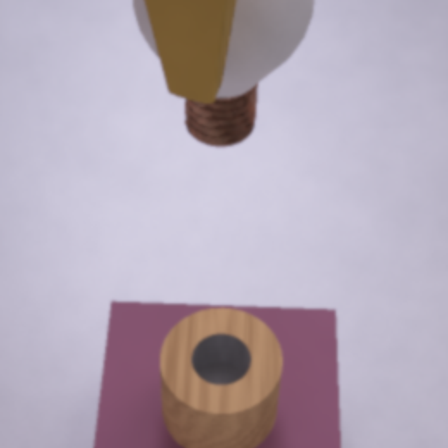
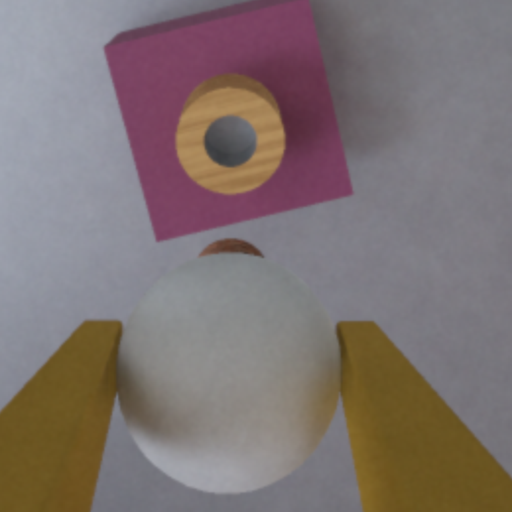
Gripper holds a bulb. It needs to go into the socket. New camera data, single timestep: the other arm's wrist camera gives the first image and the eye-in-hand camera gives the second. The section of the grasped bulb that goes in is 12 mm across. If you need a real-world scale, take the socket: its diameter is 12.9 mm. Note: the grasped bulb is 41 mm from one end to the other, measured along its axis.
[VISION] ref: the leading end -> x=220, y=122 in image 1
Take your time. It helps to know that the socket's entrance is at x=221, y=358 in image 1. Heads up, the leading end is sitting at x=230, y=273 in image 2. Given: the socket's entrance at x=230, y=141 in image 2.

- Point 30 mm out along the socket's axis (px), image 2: x=229, y=178
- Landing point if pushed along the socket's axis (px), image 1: x=213, y=359
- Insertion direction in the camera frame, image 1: [-0.04, 0.67, 0.74]
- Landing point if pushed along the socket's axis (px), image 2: x=232, y=147

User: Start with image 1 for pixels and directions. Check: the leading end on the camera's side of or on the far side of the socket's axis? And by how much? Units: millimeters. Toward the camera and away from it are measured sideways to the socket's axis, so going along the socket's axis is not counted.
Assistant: 0 mm
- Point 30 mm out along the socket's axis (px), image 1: x=224, y=276
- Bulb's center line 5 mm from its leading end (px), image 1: x=220, y=101
